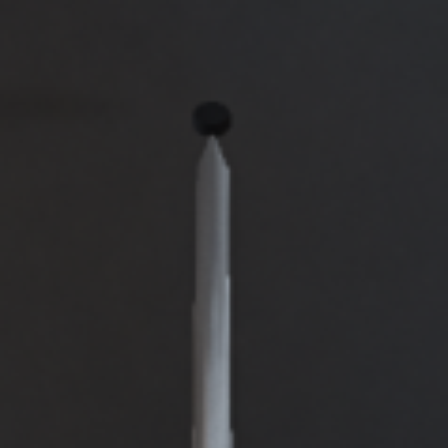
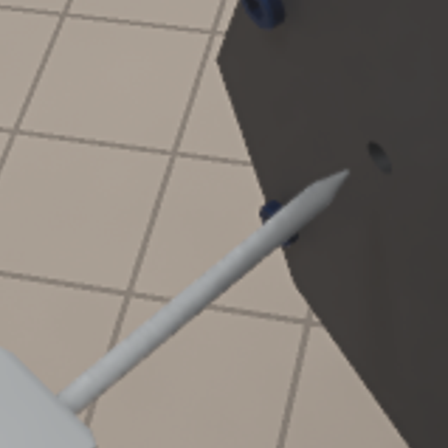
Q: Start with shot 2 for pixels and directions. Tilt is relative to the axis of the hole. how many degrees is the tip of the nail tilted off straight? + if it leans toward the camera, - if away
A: -3.1°

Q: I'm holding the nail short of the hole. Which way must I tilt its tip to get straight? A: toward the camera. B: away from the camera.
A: A

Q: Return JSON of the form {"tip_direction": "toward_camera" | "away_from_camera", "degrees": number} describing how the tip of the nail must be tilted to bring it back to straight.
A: {"tip_direction": "toward_camera", "degrees": 3.1}

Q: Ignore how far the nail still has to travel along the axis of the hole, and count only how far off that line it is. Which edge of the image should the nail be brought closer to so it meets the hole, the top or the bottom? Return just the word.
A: bottom

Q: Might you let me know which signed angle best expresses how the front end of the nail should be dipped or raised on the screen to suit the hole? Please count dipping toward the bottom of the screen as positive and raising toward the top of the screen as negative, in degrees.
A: +6.4°

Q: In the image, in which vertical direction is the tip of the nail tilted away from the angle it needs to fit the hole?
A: Up
